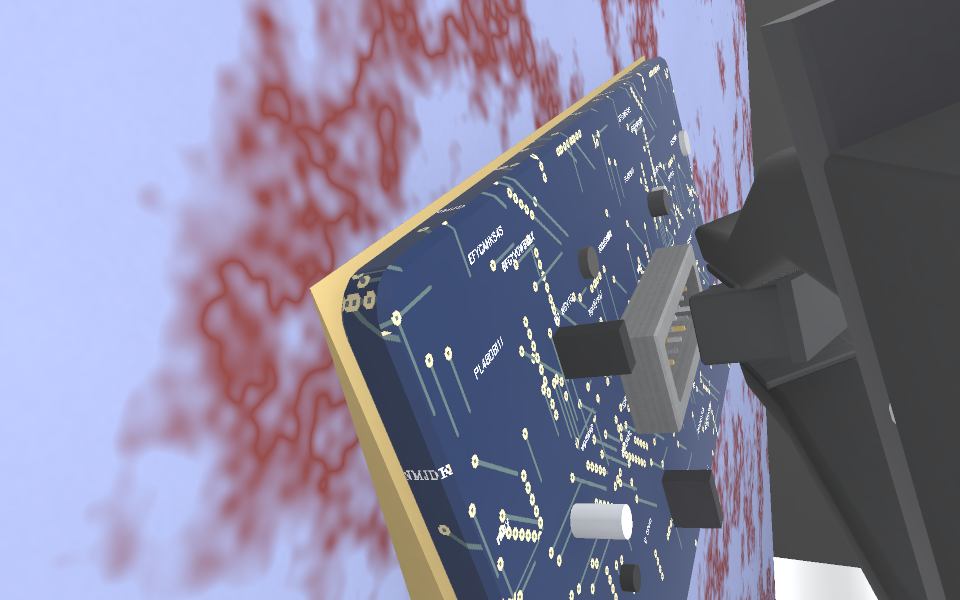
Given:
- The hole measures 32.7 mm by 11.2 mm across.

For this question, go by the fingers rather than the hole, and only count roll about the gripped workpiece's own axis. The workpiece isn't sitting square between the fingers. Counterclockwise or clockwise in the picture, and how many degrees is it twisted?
Clockwise, 17°
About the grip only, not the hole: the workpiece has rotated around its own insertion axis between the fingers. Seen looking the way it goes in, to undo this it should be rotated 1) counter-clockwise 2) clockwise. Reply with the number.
1
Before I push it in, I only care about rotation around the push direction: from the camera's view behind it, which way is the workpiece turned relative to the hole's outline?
Clockwise
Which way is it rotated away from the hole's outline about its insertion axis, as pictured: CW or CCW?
CW
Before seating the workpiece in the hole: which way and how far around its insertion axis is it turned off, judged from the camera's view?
clockwise 17°
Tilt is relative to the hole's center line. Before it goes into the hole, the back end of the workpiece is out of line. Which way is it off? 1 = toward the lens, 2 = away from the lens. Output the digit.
1
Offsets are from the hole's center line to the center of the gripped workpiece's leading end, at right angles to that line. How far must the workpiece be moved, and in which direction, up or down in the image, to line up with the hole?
1.8 mm down
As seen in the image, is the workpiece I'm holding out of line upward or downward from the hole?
upward
